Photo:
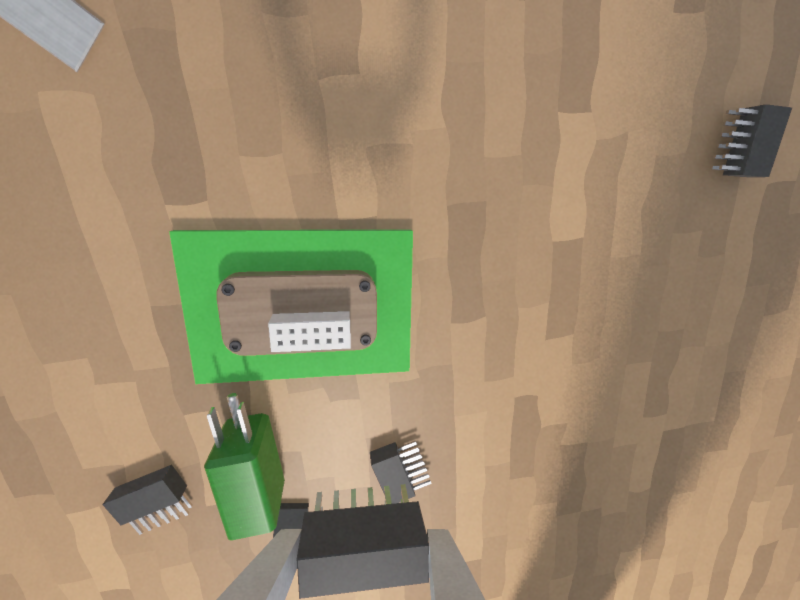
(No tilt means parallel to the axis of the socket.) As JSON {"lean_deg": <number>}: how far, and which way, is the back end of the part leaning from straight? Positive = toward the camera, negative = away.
{"lean_deg": 8}

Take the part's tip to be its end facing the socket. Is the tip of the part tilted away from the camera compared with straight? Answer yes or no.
yes

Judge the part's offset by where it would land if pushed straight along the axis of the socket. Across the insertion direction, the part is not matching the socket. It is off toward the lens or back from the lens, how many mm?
Back from the lens, 27.8 mm.

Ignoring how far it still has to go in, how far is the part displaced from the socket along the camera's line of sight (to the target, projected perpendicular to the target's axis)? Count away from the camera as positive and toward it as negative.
+27.8 mm

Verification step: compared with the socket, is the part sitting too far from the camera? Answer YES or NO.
YES

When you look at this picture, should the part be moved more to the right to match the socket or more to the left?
left

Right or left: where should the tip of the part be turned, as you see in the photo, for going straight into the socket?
left
